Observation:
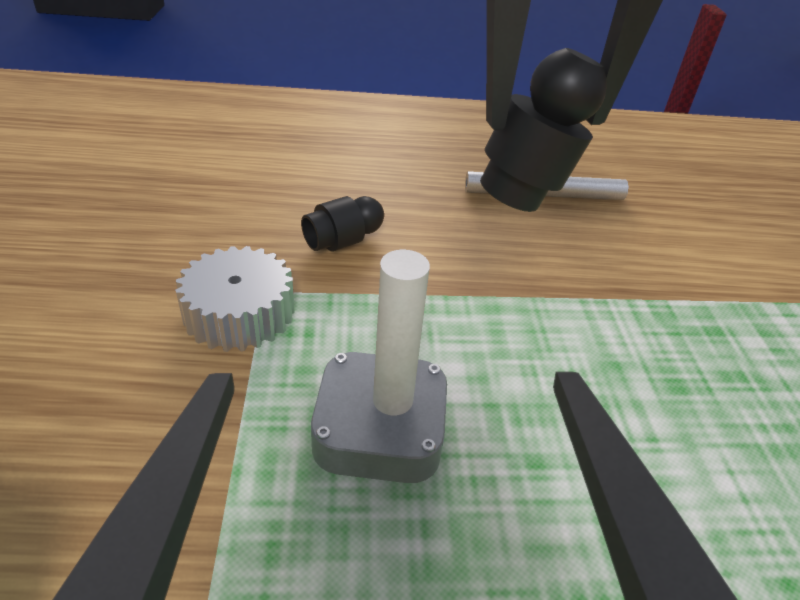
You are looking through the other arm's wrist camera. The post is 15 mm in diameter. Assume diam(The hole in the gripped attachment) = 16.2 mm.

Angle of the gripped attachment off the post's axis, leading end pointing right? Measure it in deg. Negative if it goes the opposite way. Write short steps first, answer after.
Leading end at (508, 194)
30 mm back along its center line: (561, 99)
If it were straight, that would be at (529, 95)
The difference has a component of 33.8 px right
At about 3.79 px/mm, that's 33.8 / 3.79 = 8.9 mm
Its tail end leans asin(8.9 / 30) = 17° that way, so its leading end points left
So: -17
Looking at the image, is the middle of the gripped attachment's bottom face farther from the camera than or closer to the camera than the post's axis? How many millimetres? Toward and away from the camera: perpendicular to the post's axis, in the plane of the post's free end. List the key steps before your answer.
Leading end at (508, 194), post at (405, 264)
Gap along the axis ≈ 20.5 mm
Pushed straight on, it lands at (497, 249)
Its miss has a component of 27.4 px farther from the camera
Scale that way ≈ 1.92 px/mm
Offset = 27.4 / 1.92 = 14.3 mm
So: Farther, 14.3 mm
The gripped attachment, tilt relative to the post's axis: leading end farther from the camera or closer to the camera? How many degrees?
Closer, 9°
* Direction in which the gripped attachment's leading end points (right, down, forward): [-0.38, 0.76, 0.53]
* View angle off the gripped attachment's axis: 71°
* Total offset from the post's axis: 31.0 mm
